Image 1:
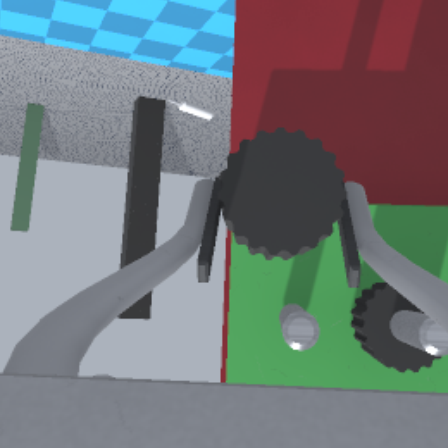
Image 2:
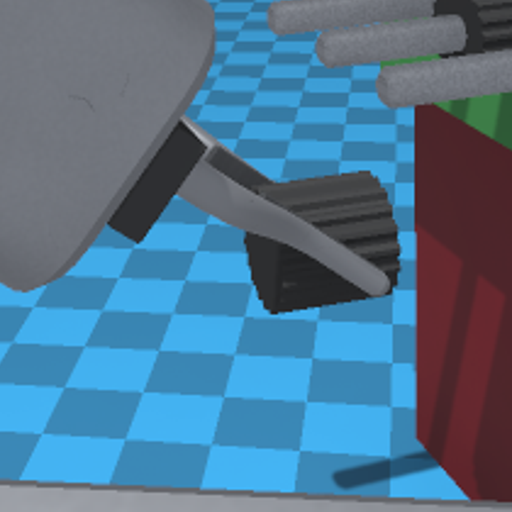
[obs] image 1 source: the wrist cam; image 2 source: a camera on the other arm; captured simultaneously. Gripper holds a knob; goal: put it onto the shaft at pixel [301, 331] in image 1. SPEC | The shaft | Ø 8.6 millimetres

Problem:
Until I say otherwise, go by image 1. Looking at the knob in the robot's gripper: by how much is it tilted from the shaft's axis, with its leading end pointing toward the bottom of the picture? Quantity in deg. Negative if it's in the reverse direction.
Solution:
0

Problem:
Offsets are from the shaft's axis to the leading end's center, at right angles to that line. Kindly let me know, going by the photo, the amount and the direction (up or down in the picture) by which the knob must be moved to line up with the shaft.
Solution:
Down, 27.9 mm

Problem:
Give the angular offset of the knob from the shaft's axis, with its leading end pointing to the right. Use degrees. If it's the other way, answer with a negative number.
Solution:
-2
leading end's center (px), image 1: [276, 206]
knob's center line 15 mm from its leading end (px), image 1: [279, 196]
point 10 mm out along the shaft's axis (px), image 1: [303, 334]
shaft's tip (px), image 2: [382, 88]
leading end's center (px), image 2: [375, 232]
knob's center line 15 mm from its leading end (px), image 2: [304, 243]
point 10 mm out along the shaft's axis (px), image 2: [336, 94]
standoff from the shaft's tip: 4.8 mm
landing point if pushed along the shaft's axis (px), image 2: [397, 228]
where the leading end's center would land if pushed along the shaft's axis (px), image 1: [276, 208]
